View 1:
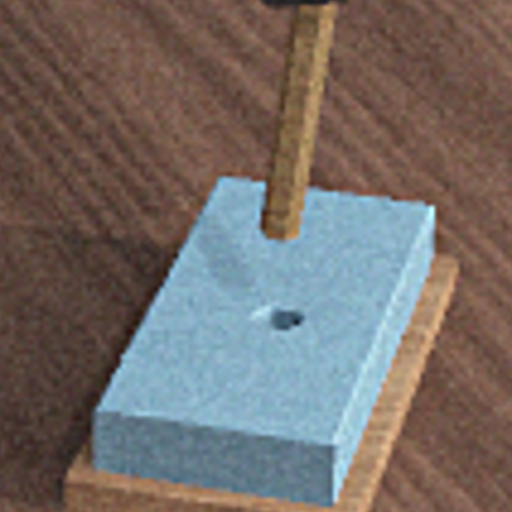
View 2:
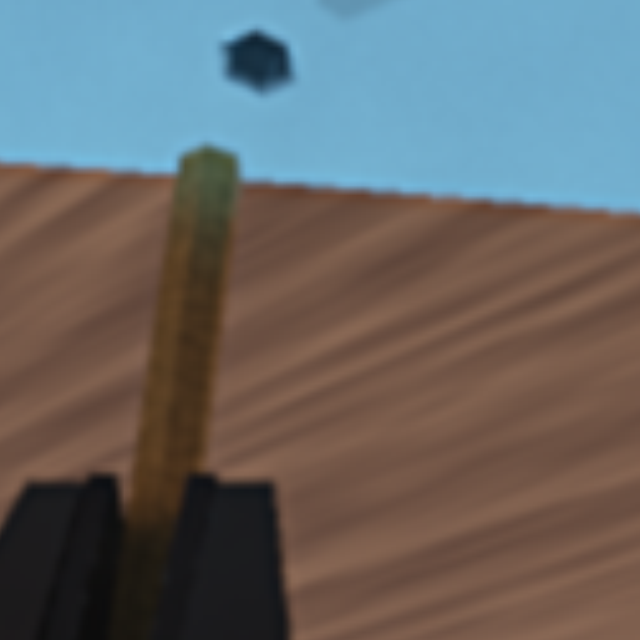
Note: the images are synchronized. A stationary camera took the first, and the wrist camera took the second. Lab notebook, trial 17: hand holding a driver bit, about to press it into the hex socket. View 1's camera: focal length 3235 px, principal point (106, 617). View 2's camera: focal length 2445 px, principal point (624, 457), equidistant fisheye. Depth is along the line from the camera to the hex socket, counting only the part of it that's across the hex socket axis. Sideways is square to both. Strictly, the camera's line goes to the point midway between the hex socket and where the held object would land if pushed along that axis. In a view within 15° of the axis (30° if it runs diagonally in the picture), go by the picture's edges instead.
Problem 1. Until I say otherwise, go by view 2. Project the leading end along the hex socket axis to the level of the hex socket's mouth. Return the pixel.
(251, 57)
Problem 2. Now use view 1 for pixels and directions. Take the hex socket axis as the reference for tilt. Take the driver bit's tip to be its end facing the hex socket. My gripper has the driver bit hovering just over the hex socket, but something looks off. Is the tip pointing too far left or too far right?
Too far left.
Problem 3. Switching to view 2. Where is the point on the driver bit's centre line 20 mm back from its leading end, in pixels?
(184, 353)
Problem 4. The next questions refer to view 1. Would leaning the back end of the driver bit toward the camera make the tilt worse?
No
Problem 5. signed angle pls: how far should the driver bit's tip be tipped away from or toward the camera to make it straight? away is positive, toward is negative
+7°
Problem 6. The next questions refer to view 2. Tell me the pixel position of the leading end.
(211, 163)
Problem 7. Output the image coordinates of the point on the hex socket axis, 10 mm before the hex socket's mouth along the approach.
(229, 138)
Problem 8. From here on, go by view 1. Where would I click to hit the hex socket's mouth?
(279, 316)
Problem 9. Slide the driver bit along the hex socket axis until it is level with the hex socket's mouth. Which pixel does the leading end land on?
(275, 318)
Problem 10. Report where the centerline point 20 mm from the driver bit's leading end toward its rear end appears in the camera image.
(299, 102)
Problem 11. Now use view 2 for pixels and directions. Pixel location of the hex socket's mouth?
(258, 62)
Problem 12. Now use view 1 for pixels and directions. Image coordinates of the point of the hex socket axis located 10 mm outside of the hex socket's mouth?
(281, 256)
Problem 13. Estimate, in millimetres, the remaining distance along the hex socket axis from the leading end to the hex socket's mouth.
14 mm
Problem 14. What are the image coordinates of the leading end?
(278, 234)
